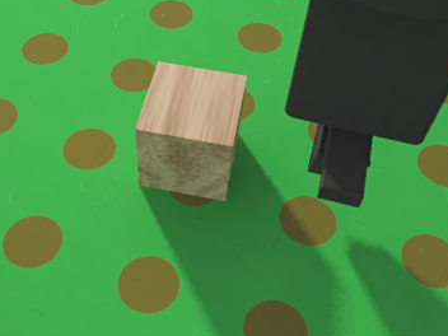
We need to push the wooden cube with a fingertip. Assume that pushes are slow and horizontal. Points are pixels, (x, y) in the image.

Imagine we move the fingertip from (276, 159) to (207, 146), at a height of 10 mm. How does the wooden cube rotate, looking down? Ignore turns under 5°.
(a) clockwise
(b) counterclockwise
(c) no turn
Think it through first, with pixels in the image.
In the image, it goes mostly left.
The center of mass is at (191, 131). Projected to the push's height, it's at (191, 143).
The push's line passes through the center of mass.
Pushing left, through the center of mass, slides it with almost no turn.
Answer: c
